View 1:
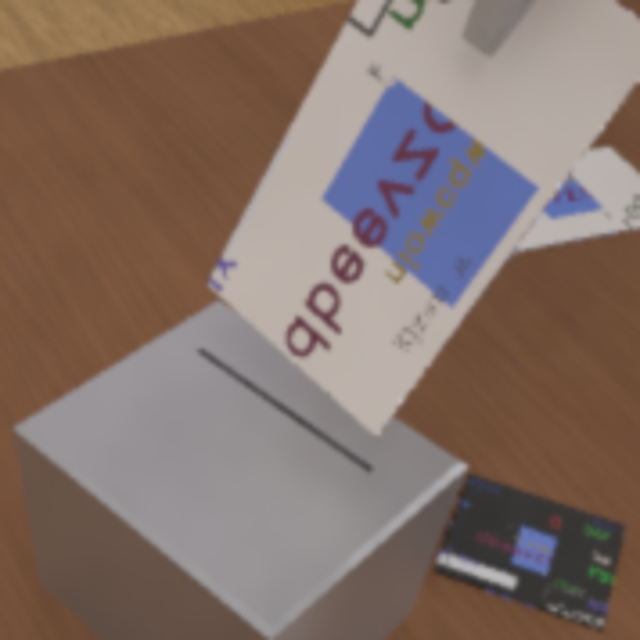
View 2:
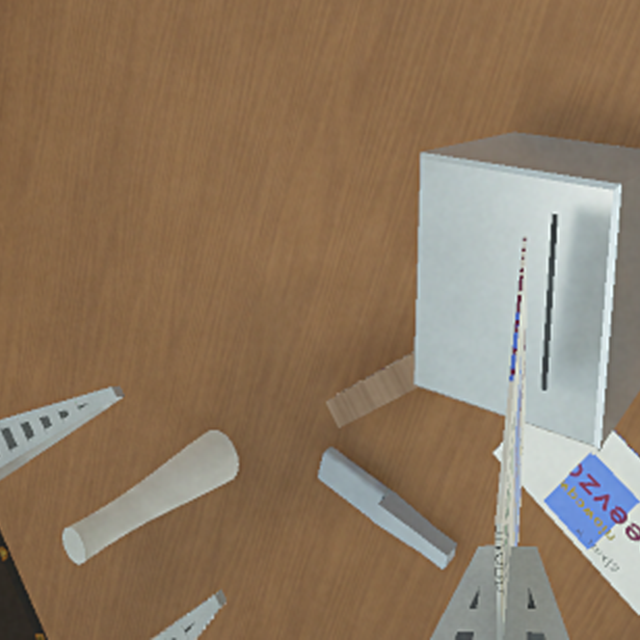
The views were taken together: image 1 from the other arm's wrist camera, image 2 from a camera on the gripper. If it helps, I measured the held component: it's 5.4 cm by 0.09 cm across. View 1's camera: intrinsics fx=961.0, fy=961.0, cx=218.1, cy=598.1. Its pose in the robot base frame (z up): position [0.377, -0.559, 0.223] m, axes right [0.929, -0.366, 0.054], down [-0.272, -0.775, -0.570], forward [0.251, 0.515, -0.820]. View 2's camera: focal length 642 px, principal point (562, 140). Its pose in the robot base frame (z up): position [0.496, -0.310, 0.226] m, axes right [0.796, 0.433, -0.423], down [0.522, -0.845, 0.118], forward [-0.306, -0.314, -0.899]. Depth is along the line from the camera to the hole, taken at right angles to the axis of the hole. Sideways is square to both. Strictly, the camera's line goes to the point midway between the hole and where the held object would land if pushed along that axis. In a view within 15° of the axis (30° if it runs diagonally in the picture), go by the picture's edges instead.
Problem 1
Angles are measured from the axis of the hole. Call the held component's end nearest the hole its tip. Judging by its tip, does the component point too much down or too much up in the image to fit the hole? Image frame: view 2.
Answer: up
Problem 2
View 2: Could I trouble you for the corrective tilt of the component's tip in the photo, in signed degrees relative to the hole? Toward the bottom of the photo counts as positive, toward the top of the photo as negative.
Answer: +25.1°
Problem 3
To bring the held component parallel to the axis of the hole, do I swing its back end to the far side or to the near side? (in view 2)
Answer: Far side
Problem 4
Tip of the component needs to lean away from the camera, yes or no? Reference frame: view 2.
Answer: No
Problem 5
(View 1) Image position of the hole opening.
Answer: (281, 407)
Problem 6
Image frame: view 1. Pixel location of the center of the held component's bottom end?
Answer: (289, 358)
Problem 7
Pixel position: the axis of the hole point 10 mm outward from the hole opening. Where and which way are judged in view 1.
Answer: (286, 375)
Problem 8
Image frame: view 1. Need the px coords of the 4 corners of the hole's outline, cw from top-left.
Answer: (196, 352), (202, 348), (373, 467), (367, 472)
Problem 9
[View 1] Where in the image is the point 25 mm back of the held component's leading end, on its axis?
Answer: (350, 261)
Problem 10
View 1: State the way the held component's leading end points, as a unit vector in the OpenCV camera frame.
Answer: [-0.46, 0.66, 0.59]
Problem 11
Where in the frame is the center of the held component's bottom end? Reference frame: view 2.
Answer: (524, 324)
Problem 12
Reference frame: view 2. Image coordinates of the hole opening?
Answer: (549, 304)
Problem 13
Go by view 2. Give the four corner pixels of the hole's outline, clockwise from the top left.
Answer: (551, 214), (558, 215), (546, 390), (540, 388)
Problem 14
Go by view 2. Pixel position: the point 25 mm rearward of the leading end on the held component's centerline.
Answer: (520, 385)
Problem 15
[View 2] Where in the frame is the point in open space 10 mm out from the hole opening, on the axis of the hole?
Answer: (533, 316)
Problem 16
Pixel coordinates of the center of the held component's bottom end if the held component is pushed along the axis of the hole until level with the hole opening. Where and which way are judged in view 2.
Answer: (549, 305)
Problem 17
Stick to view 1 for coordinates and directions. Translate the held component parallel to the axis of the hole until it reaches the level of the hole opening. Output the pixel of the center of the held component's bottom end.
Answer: (282, 408)
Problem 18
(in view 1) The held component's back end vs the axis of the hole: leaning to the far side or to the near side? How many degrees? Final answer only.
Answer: 16.7° to the far side
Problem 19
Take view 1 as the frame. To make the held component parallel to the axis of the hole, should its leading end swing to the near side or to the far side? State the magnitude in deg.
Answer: 16.7° to the far side
